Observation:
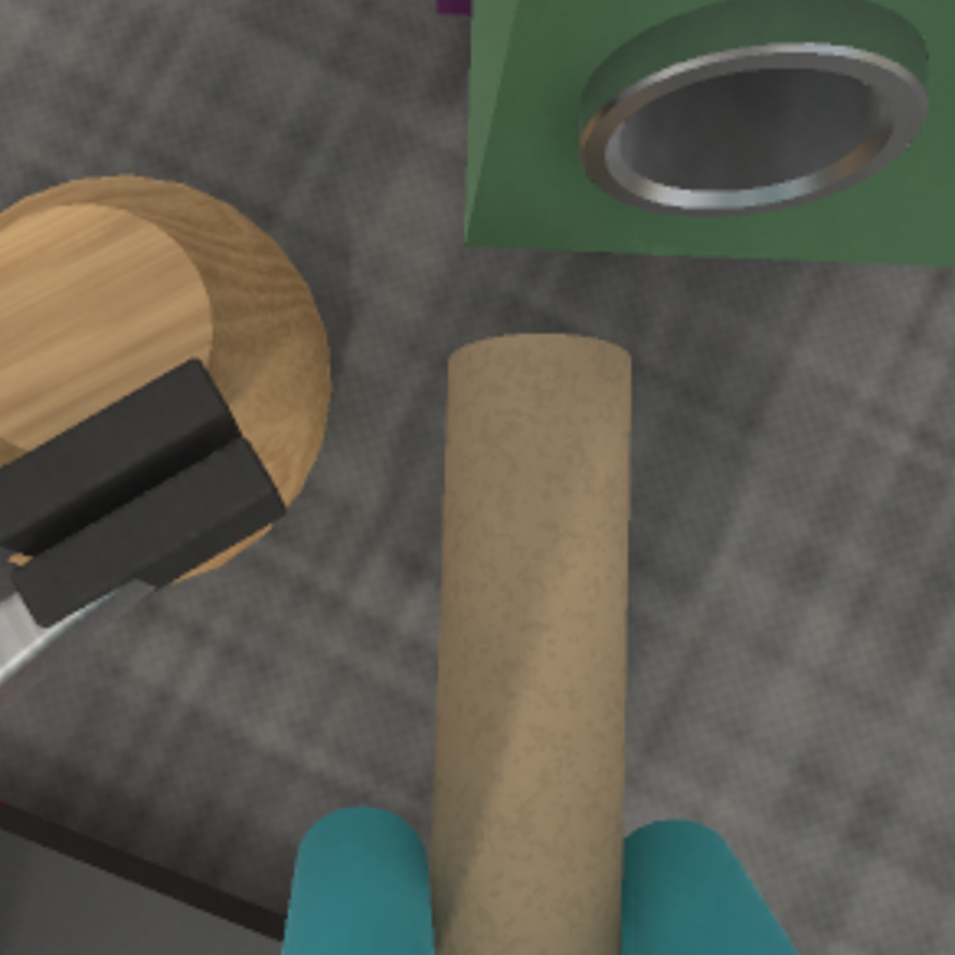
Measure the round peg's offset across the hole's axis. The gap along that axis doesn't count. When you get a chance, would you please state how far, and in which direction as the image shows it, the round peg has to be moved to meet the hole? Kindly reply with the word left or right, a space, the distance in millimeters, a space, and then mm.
right 18 mm
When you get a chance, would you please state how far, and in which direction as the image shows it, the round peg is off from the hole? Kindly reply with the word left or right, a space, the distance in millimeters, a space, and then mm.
left 18 mm
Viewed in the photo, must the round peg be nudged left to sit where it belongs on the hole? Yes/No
No
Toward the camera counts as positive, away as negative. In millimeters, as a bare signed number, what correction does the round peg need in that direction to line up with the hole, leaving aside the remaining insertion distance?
22
